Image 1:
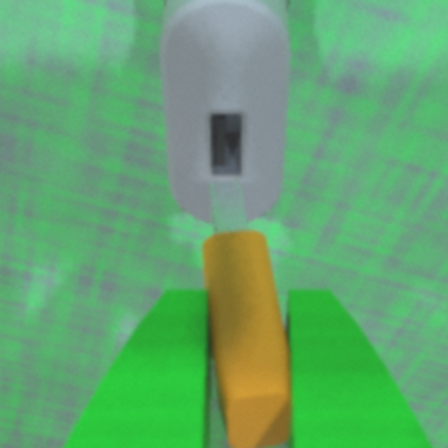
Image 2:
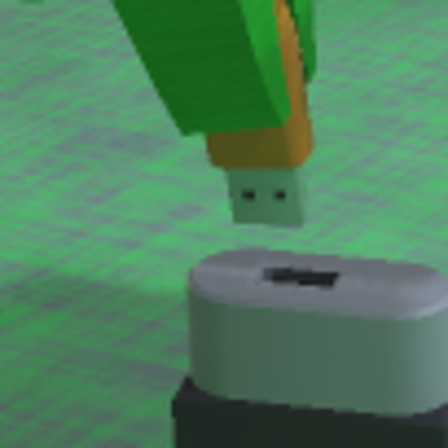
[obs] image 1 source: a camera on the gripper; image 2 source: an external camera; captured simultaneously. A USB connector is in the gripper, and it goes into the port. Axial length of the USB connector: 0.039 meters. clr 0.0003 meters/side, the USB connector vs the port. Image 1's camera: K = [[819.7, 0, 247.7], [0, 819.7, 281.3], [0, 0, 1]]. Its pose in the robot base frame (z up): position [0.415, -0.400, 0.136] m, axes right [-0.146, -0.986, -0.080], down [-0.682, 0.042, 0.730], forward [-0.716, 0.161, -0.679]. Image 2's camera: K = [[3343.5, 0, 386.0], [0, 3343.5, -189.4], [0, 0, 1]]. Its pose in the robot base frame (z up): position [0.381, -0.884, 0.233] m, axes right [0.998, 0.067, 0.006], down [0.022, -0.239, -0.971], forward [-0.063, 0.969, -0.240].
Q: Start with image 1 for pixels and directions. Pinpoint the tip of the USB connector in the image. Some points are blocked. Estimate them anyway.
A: (225, 206)

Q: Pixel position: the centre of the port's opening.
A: (226, 145)

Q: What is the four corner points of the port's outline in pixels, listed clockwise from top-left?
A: (209, 113), (242, 113), (241, 175), (211, 175)

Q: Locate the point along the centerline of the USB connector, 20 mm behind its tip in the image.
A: (241, 308)

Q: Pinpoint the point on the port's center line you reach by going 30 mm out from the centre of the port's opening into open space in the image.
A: (223, 280)

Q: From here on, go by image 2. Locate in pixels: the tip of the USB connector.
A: (272, 218)

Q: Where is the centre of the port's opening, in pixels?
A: (298, 277)

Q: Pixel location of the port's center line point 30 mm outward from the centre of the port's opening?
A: (294, 108)

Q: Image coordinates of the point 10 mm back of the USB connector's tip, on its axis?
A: (263, 165)

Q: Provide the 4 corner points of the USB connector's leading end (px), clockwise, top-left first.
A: (240, 210), (311, 211), (305, 226), (233, 225)

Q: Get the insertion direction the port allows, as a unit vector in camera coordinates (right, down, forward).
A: [0.01, 0.95, 0.32]

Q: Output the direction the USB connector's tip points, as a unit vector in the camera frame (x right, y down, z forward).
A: [0.13, 0.90, 0.41]

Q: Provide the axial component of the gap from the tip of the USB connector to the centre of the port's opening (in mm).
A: 10

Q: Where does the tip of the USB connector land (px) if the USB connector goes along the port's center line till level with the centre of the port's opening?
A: (274, 274)

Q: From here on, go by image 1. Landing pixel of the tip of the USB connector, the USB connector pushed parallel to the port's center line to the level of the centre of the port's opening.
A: (225, 166)

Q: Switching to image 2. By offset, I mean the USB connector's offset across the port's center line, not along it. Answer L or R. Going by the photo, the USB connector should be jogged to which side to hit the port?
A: R

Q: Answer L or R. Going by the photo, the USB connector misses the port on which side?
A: L

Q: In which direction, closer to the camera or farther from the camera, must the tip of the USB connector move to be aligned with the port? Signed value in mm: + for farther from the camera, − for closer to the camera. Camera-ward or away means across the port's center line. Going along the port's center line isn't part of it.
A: -1

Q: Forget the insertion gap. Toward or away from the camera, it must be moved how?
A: Toward the camera

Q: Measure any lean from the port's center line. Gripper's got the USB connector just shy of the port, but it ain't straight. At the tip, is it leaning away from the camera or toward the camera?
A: Away

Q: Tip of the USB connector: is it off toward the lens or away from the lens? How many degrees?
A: Away from the lens, 6°

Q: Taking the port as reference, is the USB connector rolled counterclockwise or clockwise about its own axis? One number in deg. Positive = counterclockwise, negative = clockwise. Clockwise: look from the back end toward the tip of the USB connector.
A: 1

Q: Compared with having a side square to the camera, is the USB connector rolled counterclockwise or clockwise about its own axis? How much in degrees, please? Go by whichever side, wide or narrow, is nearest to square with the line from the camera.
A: Hard to tell from this view: probably between 34° clockwise and 6° clockwise. A closer look or another angle would help.
